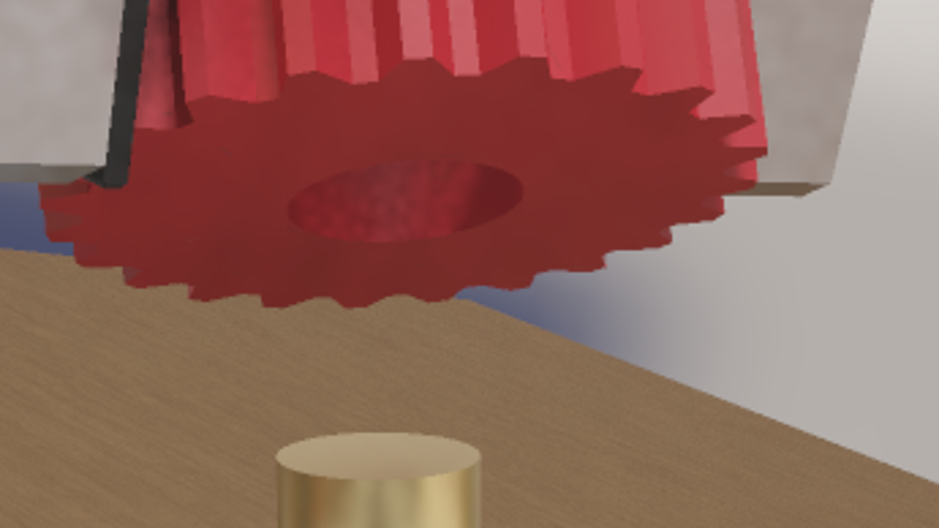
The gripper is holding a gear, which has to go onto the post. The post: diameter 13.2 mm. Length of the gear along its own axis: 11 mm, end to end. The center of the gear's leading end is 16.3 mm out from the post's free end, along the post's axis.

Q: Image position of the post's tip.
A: [378, 455]
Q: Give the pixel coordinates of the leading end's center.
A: [405, 203]
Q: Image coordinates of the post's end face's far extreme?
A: [378, 432]
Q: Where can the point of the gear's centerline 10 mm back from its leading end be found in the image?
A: [391, 51]
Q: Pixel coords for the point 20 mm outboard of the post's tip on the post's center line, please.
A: [376, 141]
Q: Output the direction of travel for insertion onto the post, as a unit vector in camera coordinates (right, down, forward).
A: [0.00, 0.96, 0.27]
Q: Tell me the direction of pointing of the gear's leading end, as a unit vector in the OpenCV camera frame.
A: [0.09, 0.98, -0.17]
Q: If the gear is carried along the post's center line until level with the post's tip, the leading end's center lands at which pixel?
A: [406, 459]
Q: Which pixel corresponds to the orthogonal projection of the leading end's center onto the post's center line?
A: [376, 200]
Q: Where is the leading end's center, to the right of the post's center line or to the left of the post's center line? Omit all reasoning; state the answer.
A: right
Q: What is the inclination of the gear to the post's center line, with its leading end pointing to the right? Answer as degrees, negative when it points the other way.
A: 5
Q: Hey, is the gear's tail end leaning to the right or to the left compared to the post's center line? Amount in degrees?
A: left, 5°
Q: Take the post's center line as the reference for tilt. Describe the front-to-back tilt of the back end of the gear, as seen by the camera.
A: Leaning away from the camera
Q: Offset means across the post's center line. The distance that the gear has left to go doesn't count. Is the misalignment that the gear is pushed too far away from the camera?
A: No
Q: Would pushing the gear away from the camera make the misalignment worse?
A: No
